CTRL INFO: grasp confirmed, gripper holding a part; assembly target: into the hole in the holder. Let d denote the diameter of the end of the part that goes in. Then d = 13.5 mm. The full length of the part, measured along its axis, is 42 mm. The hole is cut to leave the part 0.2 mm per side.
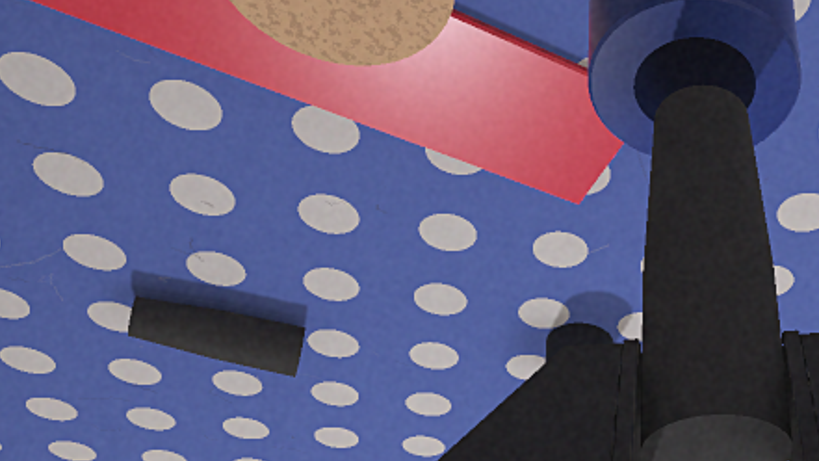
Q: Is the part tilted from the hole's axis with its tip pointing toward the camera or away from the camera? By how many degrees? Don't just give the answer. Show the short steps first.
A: Tip at [701, 122]
30 mm back along its center line: [711, 344]
If it were straight, that would be at [712, 343]
The difference has a component of 0.5 px away from the camera
At about 5.73 px/mm, that's 0.5 / 5.73 = 0.1 mm
Its tail end leans asin(0.1 / 30) = 0° that way
=> 0 degrees
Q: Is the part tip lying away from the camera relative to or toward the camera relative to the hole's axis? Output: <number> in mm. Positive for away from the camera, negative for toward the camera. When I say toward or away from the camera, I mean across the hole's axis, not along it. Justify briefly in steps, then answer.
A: Tip at [701, 122], hole at [694, 87]
Gap along the axis ≈ 4.6 mm
Pushed straight in, it lands at [700, 92]
Its miss has a component of 5.2 px away from the camera
Scale that way ≈ 6.85 px/mm
Offset = 5.2 / 6.85 = 0.8 mm
=> 0.8
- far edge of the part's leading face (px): [703, 156]
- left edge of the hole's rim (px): [633, 91]
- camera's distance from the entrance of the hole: 12.7 cm
